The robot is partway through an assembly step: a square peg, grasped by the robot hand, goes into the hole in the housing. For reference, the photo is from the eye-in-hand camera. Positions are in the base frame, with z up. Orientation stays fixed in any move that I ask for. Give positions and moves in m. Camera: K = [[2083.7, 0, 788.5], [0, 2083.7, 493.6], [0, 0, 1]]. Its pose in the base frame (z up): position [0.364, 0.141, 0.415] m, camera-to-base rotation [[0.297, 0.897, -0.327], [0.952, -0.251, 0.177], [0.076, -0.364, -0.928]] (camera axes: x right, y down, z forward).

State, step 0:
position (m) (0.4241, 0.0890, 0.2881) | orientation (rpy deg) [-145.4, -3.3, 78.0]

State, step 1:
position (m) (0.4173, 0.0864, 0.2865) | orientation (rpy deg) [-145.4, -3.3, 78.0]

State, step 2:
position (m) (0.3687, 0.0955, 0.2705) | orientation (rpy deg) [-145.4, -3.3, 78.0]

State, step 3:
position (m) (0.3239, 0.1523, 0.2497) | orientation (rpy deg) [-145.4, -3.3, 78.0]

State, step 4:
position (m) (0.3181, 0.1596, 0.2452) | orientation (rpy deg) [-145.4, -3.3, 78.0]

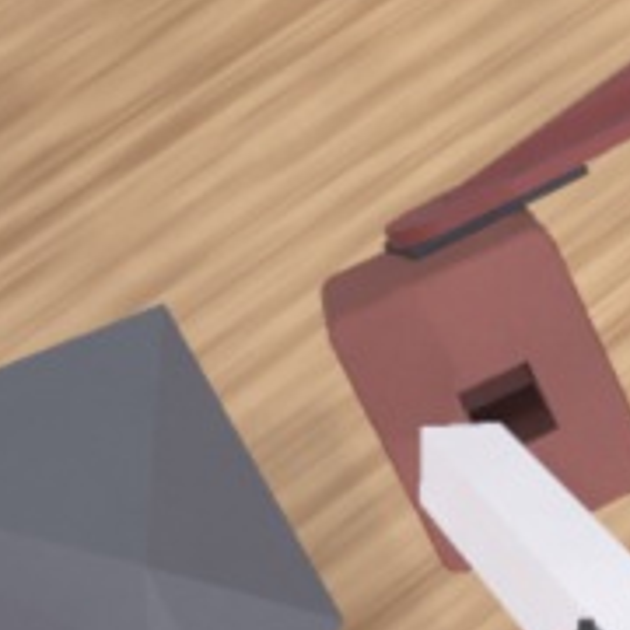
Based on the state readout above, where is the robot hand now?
(0.3181, 0.1596, 0.2452)
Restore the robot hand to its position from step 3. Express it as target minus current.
(0.0058, -0.0073, 0.0045)
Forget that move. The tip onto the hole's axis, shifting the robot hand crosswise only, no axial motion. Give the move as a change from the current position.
(-0.0009, 0.0070, 0.0007)
